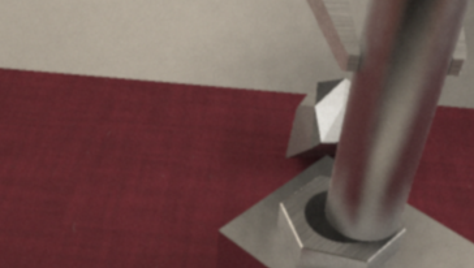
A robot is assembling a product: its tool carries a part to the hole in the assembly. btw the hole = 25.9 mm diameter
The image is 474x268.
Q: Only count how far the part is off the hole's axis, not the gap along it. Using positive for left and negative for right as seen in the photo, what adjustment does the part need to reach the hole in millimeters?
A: +6.3 mm

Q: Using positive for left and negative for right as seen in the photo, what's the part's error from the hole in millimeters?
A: -6.3 mm

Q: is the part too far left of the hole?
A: no
